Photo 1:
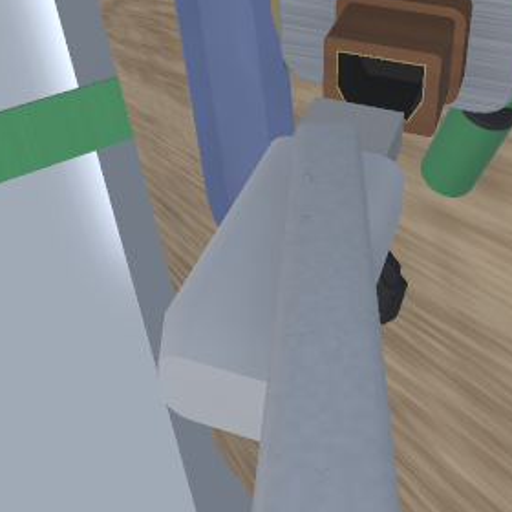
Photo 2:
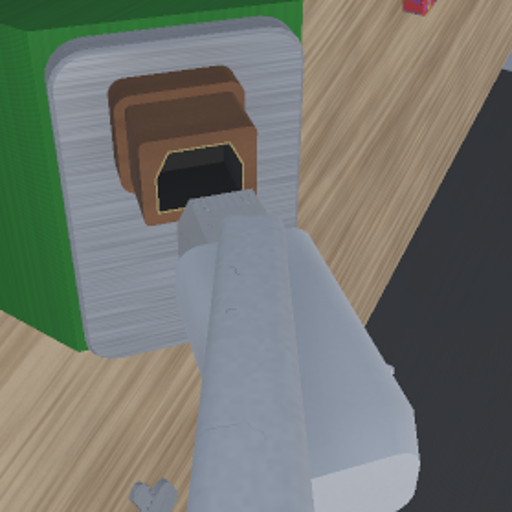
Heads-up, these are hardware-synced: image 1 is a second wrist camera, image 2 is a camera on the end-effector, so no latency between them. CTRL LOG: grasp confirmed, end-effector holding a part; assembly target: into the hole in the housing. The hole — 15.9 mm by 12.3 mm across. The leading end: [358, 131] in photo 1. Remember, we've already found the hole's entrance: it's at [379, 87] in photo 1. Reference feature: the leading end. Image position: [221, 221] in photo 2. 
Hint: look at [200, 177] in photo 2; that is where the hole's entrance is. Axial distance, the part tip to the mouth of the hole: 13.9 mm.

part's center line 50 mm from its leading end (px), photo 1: [240, 377]
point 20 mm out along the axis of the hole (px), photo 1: [348, 153]
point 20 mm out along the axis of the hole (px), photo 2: [231, 243]
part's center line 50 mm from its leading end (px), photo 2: [337, 473]
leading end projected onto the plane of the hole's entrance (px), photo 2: [200, 176]
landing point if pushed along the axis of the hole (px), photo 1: [379, 87]
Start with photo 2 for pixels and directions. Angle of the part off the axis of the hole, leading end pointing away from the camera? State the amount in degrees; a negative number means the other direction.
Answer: 0
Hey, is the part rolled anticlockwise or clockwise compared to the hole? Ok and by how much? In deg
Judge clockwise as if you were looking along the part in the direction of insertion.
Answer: 0°
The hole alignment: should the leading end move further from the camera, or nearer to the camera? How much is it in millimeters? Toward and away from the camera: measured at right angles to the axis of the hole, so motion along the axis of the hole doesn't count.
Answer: 0 mm
